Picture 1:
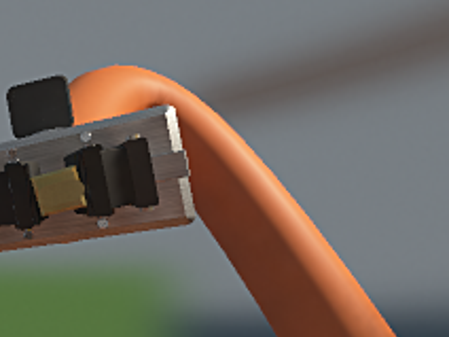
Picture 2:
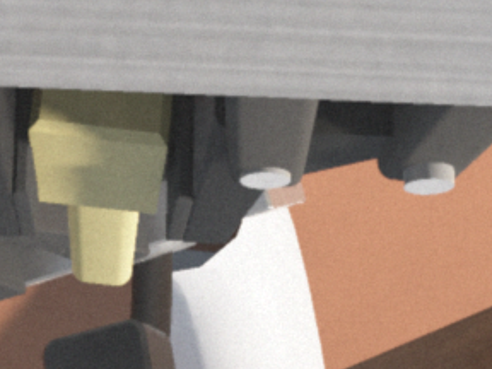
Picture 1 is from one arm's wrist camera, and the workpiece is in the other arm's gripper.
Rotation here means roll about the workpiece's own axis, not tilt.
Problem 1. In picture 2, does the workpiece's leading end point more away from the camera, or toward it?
Away
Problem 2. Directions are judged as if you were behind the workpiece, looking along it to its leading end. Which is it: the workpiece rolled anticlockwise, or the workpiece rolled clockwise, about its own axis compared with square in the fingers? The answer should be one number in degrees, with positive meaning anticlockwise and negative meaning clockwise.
-5
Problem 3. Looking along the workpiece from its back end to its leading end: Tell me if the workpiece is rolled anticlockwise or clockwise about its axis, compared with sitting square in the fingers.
Clockwise
